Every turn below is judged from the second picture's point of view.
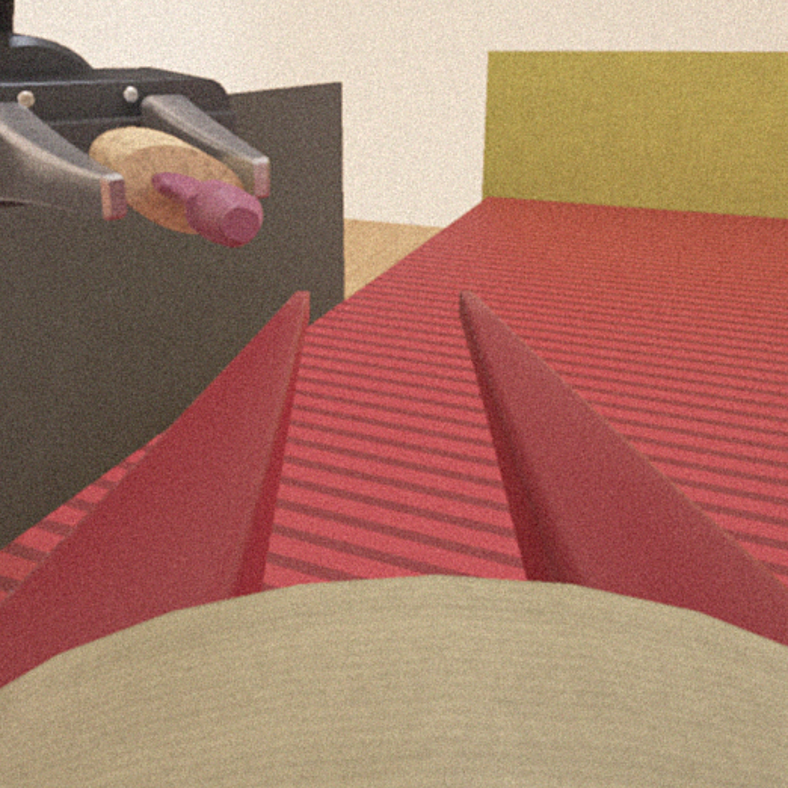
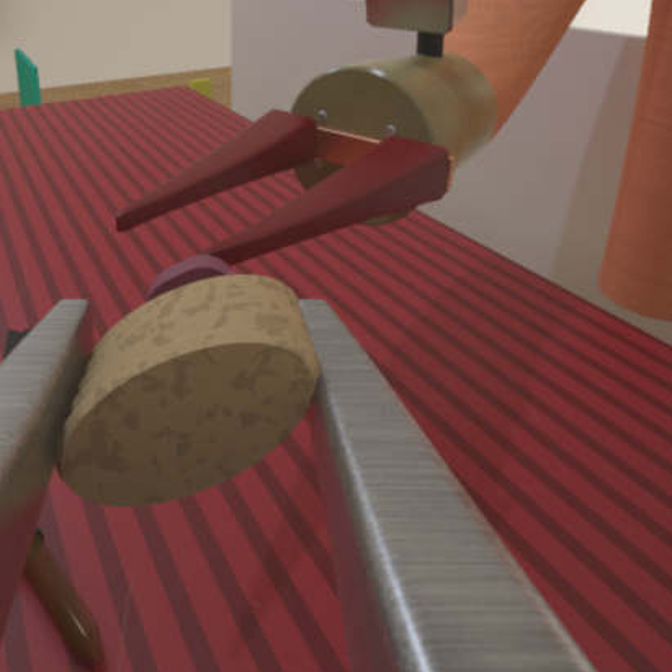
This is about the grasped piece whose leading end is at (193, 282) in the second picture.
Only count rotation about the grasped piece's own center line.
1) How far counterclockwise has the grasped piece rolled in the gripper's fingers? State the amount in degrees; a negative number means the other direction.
26.1

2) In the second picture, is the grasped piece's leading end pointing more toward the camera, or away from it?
Away
